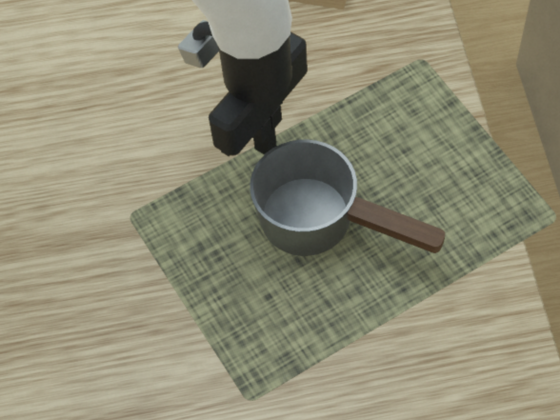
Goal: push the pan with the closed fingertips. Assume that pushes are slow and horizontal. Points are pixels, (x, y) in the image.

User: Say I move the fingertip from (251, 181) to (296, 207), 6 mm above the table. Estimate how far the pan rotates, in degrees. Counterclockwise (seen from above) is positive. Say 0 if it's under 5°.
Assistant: 0

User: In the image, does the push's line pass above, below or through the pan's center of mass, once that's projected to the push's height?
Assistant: Through it

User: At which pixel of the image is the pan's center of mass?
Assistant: (310, 205)
